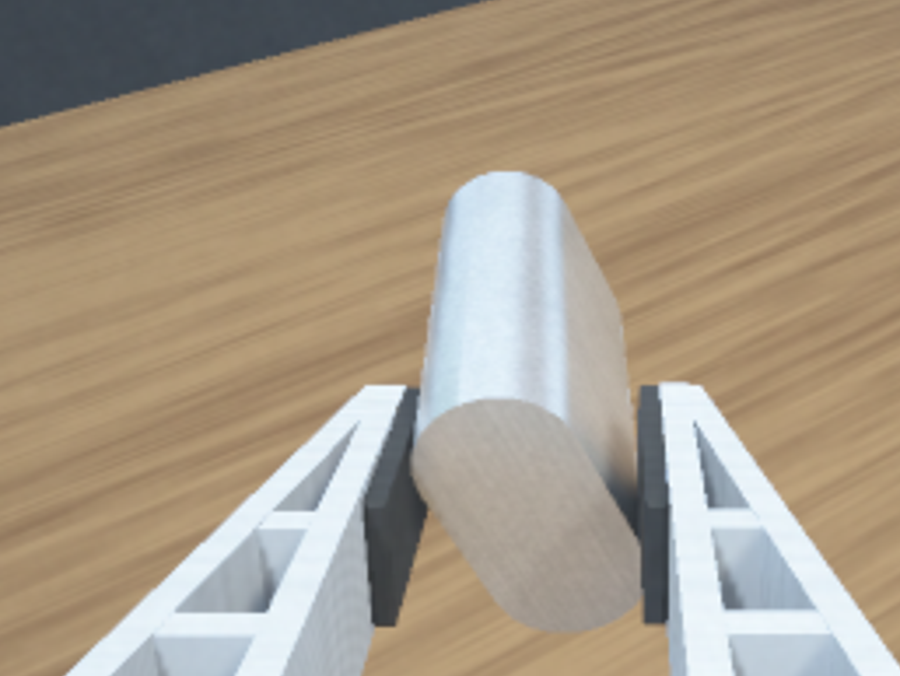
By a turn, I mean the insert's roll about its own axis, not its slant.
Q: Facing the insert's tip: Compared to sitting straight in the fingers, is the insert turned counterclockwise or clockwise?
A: clockwise
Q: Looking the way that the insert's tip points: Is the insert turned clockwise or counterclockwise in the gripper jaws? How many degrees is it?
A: counterclockwise, 24°
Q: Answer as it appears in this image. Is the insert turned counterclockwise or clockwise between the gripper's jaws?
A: counterclockwise
